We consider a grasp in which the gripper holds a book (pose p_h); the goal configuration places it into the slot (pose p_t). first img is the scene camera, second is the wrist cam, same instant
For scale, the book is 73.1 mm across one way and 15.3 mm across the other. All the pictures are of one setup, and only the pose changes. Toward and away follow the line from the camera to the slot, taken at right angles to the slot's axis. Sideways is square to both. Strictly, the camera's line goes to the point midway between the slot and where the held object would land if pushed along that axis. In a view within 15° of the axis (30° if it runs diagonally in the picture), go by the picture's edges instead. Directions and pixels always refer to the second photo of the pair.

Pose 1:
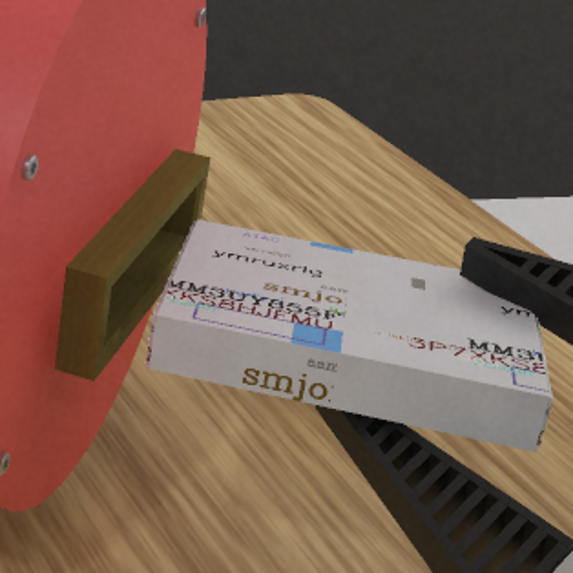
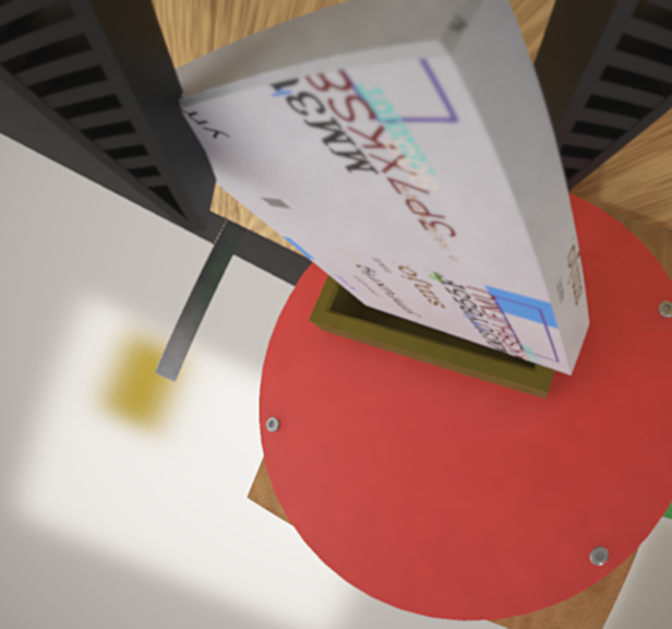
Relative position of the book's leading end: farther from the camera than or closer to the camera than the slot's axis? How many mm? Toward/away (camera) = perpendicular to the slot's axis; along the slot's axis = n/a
closer, 12 mm
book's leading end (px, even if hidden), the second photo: (468, 314)
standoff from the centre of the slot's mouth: 9 mm

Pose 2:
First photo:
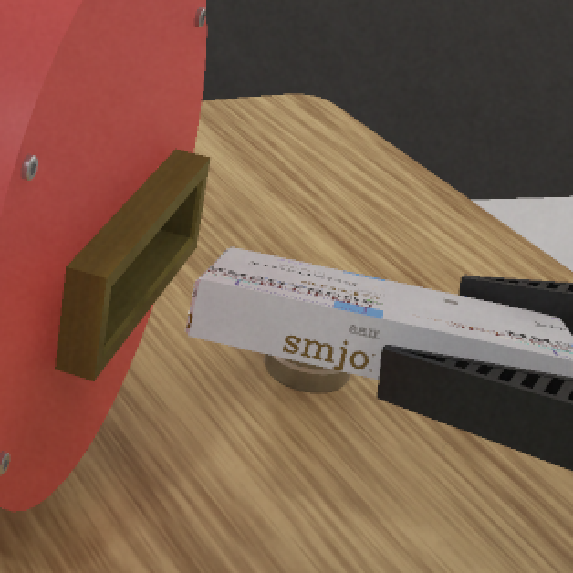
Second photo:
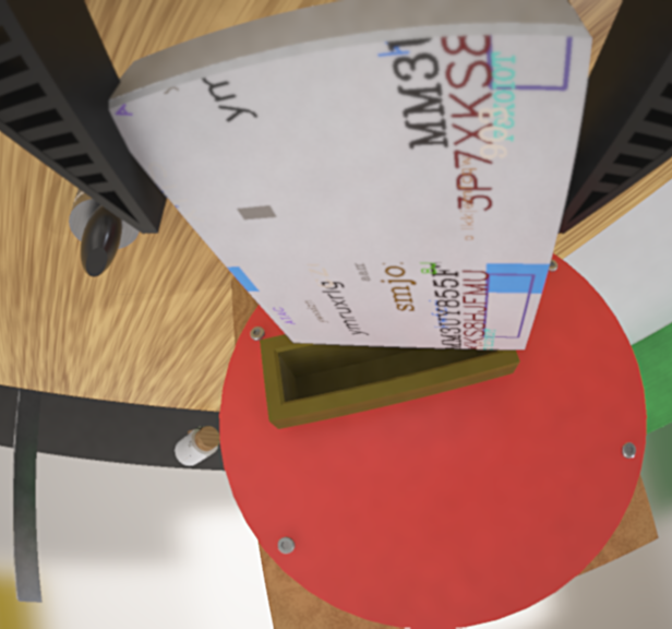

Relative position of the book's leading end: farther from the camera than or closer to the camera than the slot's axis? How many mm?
farther, 1 mm
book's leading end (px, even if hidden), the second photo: (406, 325)
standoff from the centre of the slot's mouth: 18 mm

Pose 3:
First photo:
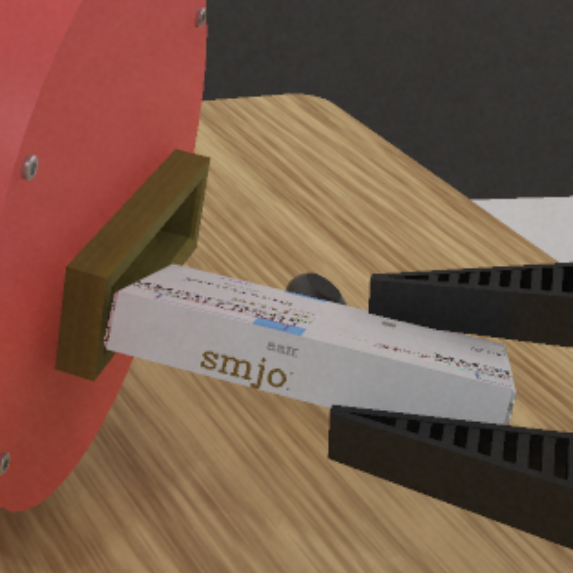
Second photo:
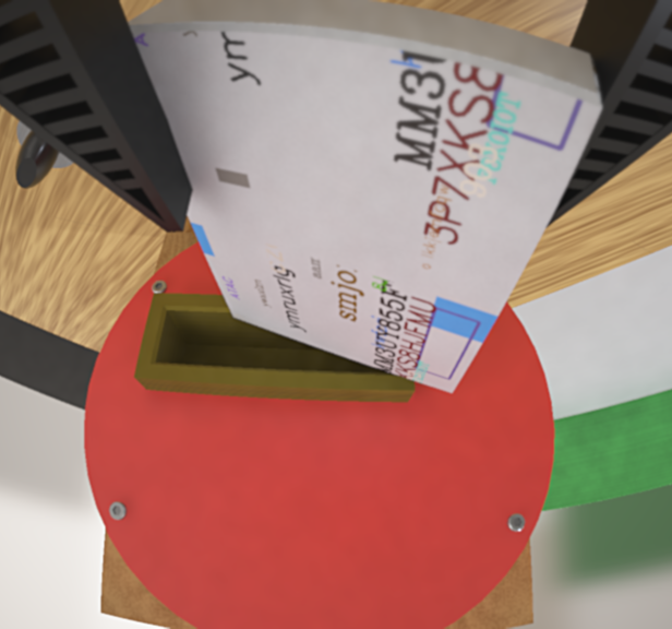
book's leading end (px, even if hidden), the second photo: (346, 334)
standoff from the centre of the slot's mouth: 3 mm

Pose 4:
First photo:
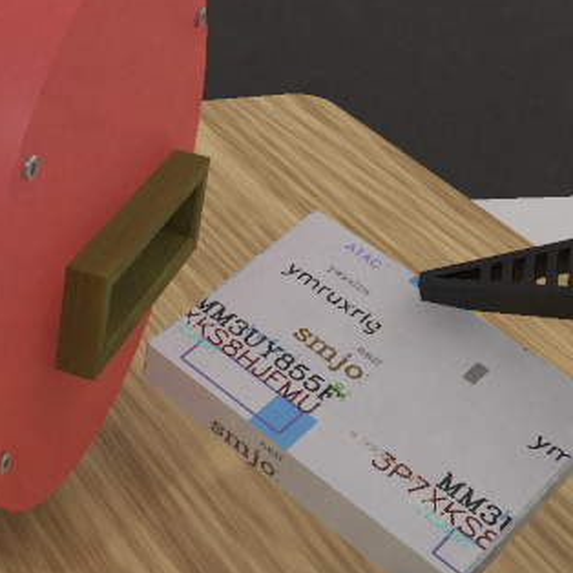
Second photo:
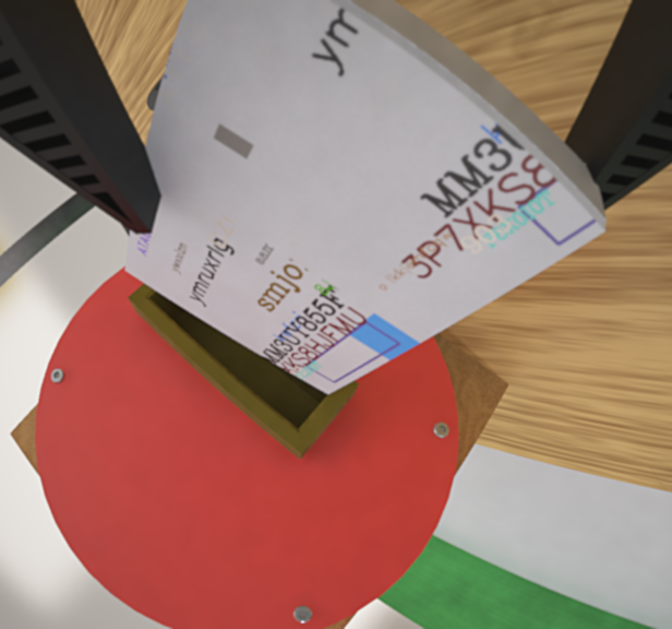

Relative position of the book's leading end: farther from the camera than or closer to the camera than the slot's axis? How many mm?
closer, 5 mm
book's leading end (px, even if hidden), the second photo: (236, 316)
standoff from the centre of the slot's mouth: 24 mm

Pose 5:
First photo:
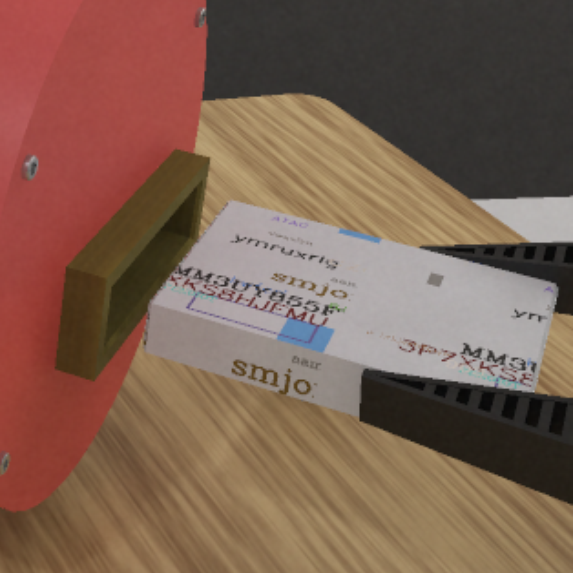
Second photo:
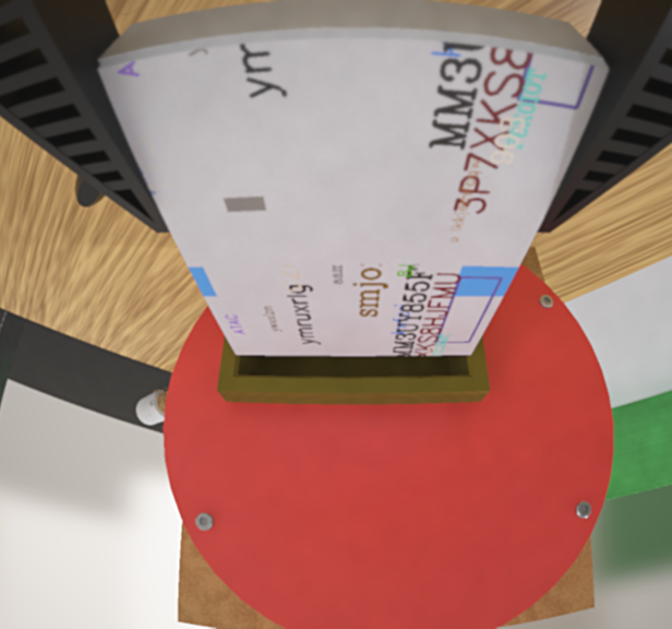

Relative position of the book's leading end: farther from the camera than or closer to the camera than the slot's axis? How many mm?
0 mm
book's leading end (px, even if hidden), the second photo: (353, 334)
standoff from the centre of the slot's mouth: 9 mm
